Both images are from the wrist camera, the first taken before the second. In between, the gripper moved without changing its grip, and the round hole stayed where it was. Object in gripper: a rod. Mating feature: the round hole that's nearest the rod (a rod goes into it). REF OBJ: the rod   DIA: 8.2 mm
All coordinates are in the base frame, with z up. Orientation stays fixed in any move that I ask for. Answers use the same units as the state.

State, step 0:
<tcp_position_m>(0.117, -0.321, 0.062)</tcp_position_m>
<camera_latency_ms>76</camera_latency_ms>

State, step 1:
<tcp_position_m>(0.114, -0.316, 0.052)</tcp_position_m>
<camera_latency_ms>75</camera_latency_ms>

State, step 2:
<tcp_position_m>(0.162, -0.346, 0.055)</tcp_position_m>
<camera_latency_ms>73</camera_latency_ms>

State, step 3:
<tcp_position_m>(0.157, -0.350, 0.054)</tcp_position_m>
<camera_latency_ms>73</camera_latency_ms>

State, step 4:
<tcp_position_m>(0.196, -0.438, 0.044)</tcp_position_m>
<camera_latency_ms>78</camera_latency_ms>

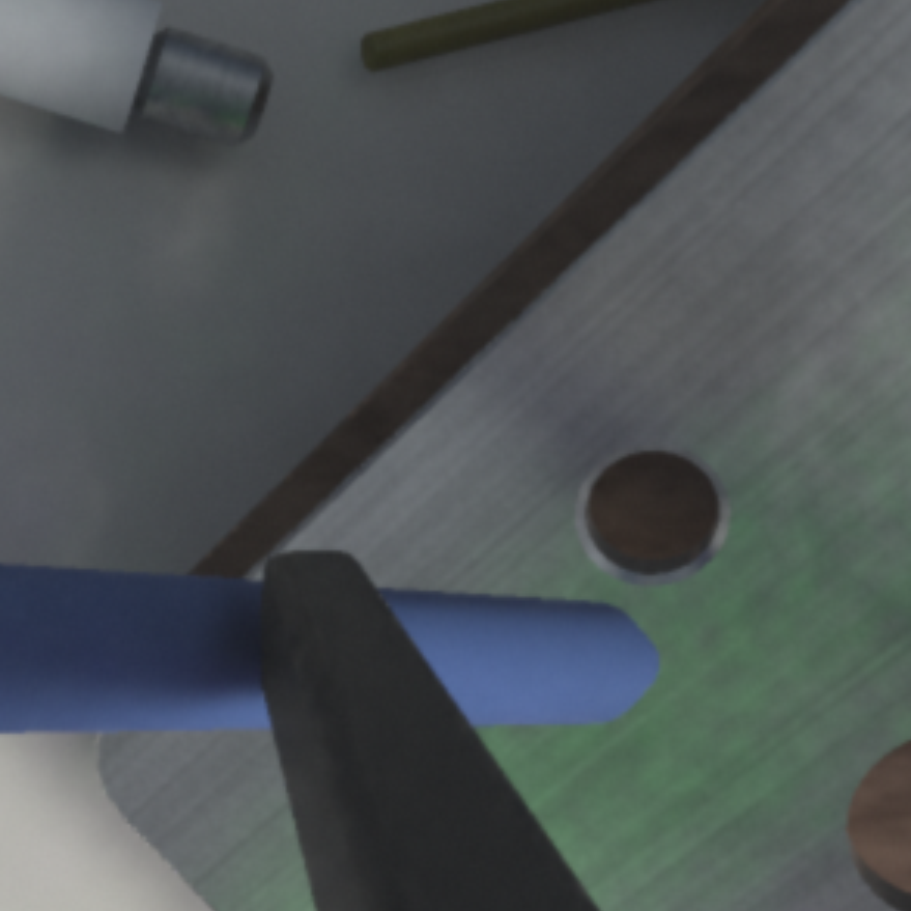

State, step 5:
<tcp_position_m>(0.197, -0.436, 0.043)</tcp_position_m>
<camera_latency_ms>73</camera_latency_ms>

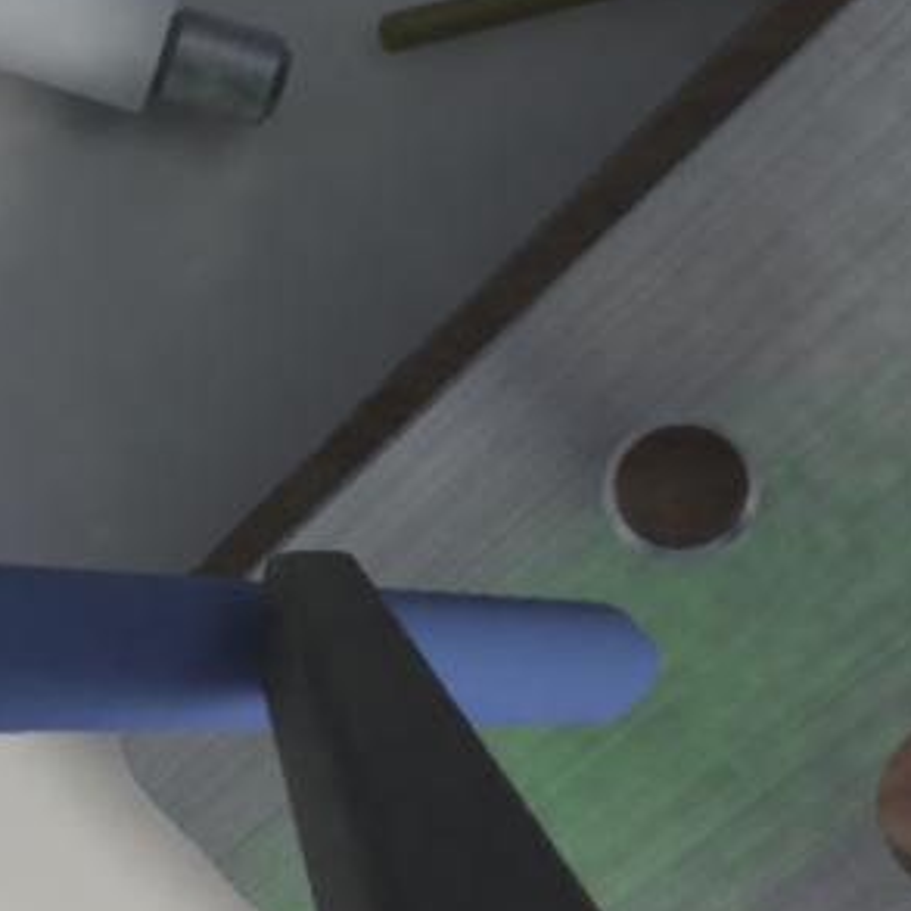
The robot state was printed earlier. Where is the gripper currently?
(0.197, -0.436, 0.043)
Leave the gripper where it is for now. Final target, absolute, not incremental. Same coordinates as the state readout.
(0.197, -0.436, 0.043)
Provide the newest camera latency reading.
73 ms
